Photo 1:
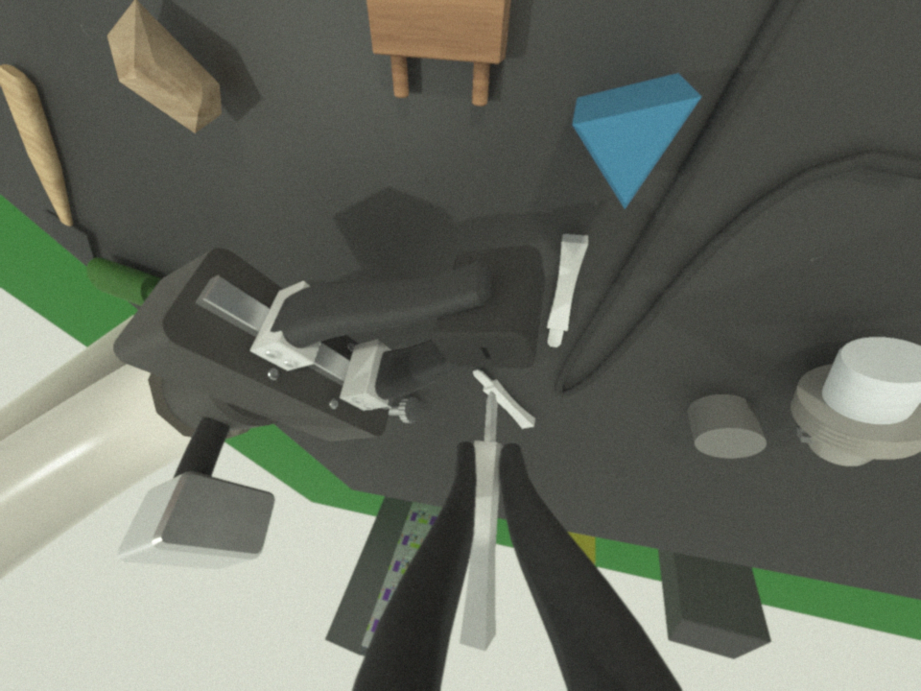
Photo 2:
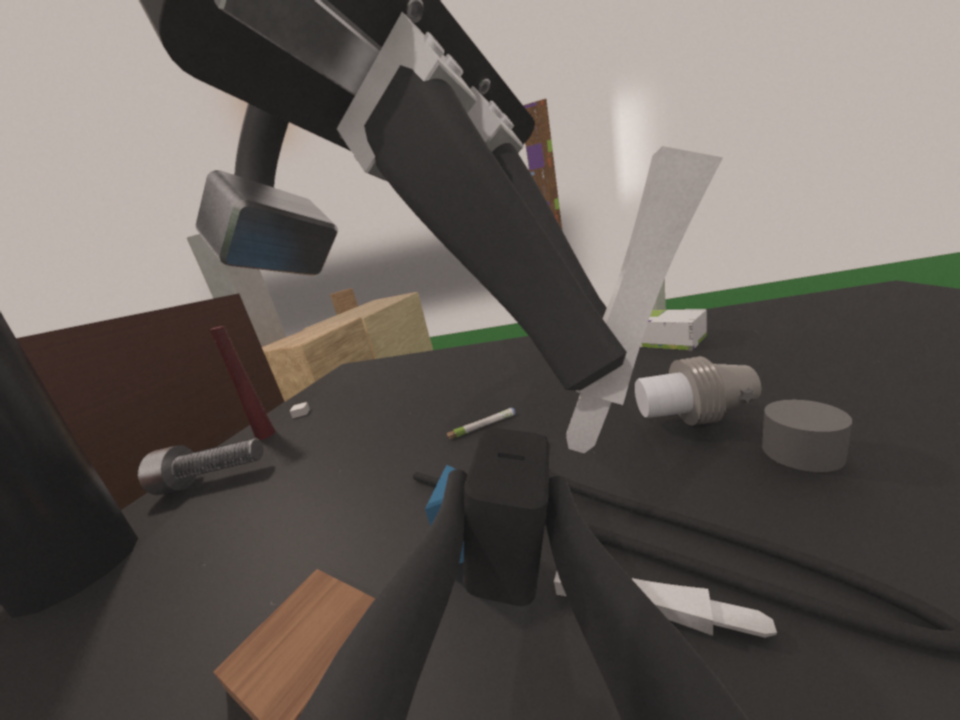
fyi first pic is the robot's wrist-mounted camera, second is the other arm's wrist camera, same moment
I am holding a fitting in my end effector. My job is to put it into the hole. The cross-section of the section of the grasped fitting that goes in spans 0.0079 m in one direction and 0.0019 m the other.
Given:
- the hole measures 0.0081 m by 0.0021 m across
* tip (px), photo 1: (492, 392)
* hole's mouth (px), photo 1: (486, 353)
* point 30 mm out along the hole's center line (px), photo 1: (467, 440)
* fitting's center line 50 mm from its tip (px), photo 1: (483, 544)
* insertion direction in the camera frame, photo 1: [0.22, -0.85, 0.48]
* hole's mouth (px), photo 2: (510, 456)
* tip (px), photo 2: (576, 449)
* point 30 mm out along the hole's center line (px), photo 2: (517, 365)
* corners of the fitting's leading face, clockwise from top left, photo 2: (568, 446), (583, 451), (584, 453), (568, 448)
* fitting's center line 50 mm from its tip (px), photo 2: (642, 273)
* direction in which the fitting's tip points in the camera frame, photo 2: [-0.21, 0.92, 0.34]
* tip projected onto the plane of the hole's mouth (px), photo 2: (573, 468)
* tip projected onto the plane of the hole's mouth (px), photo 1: (495, 377)
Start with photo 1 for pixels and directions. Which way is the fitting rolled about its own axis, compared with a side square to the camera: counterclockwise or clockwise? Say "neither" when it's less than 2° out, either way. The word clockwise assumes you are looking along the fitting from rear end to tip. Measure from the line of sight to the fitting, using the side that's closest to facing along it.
counterclockwise
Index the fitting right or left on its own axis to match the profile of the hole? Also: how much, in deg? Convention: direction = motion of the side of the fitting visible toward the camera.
left, 1°
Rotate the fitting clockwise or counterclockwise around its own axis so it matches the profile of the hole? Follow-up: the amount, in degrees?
counterclockwise, 1°
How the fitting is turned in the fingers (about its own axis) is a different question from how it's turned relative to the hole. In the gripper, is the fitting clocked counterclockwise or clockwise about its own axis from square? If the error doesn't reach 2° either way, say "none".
counterclockwise
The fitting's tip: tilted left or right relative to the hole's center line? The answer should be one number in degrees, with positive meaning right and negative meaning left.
-7
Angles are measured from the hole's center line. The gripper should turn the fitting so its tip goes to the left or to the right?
So the tip goes to the right.
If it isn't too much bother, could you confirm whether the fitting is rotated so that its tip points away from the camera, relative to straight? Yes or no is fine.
No
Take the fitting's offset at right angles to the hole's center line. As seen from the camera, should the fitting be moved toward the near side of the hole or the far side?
near
